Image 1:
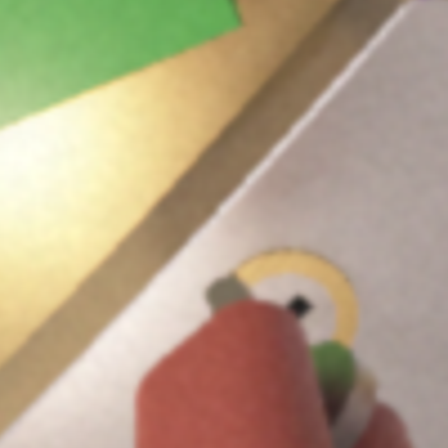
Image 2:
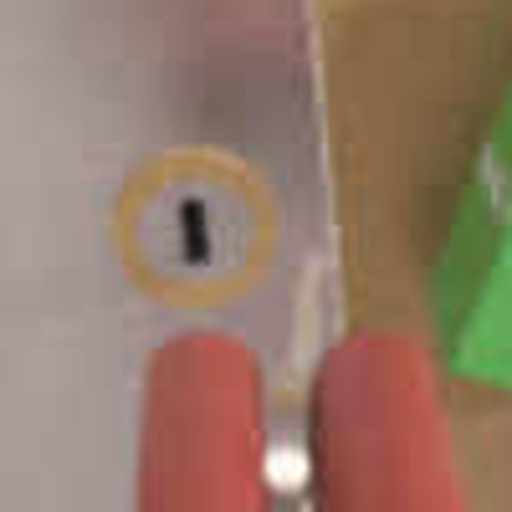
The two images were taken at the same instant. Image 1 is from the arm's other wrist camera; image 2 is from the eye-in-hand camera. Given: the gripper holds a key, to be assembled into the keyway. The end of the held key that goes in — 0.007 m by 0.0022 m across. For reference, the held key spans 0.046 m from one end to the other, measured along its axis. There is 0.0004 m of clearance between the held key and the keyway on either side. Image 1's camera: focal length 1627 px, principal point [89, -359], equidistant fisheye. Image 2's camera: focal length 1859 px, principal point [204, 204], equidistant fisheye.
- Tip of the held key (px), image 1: [215, 289]
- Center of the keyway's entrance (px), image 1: [285, 320]
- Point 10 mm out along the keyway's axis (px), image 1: [292, 352]
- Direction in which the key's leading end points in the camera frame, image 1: [-0.14, 0.02, 0.99]
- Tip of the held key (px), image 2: [313, 261]
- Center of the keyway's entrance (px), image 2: [194, 232]
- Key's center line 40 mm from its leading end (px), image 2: [287, 488]
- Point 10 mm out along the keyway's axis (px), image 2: [194, 267]
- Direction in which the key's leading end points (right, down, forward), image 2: [0.11, -0.48, 0.87]
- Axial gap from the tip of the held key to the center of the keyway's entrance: 10.6 mm
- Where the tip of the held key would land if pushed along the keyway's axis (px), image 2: [308, 225]
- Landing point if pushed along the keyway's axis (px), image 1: [212, 258]
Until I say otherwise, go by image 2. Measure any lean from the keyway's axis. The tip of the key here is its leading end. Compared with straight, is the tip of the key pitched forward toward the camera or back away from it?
The tip is pitched forward toward the camera.
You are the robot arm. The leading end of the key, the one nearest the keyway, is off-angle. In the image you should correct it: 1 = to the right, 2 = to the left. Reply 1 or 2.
2
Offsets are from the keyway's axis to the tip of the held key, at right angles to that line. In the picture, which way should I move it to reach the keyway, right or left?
left
